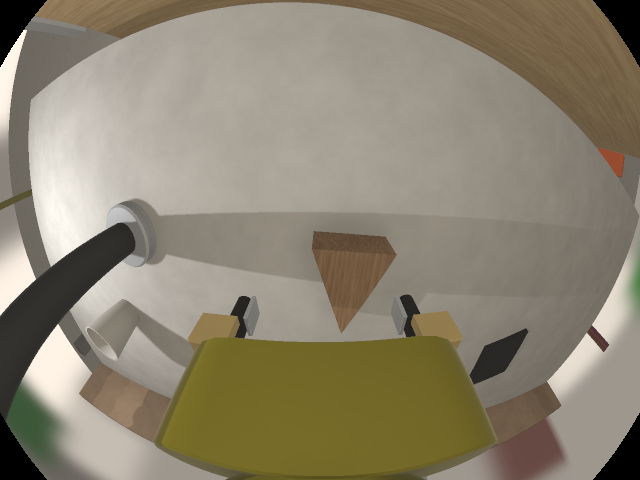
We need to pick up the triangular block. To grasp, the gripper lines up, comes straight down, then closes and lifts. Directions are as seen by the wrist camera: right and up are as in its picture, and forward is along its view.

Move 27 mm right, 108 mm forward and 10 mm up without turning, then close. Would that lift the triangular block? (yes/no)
yes

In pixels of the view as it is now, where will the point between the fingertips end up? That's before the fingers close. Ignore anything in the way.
[348, 267]

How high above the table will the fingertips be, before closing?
12 mm

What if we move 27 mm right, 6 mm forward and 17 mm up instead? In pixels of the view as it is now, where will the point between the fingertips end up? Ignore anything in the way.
[370, 275]

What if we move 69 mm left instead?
[214, 301]

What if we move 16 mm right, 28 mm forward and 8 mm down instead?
[347, 305]

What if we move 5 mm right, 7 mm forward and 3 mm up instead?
[333, 298]

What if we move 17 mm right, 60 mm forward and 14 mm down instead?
[343, 301]

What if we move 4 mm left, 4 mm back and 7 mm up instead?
[318, 296]

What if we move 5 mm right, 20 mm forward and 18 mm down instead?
[331, 322]

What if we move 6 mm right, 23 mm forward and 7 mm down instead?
[332, 306]
